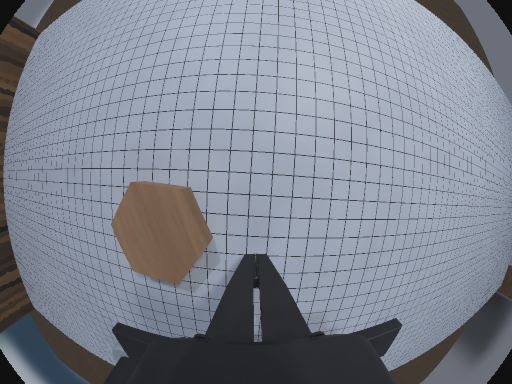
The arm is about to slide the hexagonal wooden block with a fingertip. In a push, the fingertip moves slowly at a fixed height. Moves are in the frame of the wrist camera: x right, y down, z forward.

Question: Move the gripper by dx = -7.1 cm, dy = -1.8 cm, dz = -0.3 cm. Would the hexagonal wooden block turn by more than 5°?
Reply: No.
